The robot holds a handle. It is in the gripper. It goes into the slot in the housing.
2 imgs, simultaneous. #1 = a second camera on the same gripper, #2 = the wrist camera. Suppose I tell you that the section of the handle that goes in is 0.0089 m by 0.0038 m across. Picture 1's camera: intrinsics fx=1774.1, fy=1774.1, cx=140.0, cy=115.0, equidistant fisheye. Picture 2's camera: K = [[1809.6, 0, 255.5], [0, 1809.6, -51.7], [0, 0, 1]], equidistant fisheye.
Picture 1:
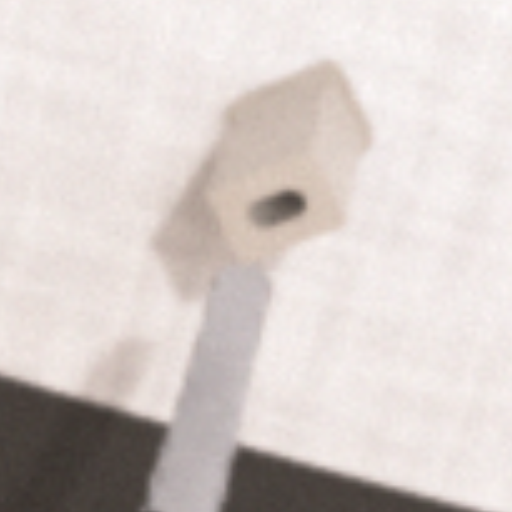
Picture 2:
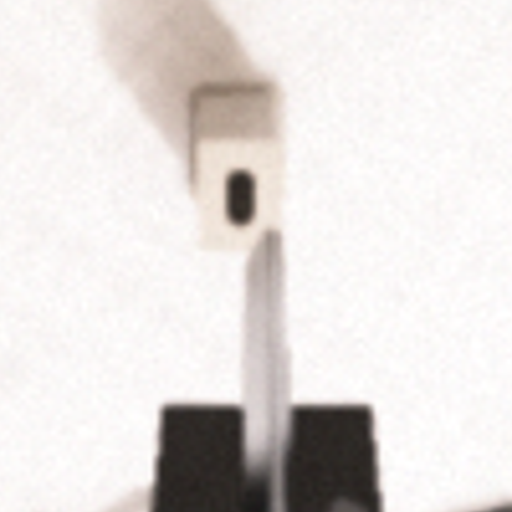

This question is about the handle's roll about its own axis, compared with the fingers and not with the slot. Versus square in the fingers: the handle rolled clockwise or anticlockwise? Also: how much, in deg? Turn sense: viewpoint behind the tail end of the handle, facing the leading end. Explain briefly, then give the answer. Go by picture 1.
Across its leading end, its midline runs from (228, 270) to (264, 273)
Square in the fingers, that would run from (230, 278) to (262, 266)
So it's rolled about 27° clockwise
Final answer: 27° clockwise
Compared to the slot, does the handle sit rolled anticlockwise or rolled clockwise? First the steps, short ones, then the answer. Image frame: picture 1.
Across its leading end, its midline runs from (228, 270) to (264, 273)
Matched to the slot, that would run from (230, 278) to (262, 266)
So it's rolled about 27° clockwise
Final answer: Clockwise
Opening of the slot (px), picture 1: (277, 209)
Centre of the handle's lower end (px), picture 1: (246, 272)
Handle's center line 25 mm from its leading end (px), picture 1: (223, 357)
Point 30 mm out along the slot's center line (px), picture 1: (254, 293)
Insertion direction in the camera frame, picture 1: [0.18, -0.37, 0.91]
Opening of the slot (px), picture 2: (240, 197)
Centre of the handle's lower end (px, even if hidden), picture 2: (263, 247)
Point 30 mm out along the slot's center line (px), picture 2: (242, 249)
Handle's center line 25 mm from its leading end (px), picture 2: (264, 299)
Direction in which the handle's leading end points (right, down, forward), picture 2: [0.00, -0.12, 0.99]
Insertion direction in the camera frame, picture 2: [-0.02, -0.12, 0.99]
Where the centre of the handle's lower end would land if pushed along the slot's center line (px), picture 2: (259, 197)
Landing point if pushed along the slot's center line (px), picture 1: (269, 193)
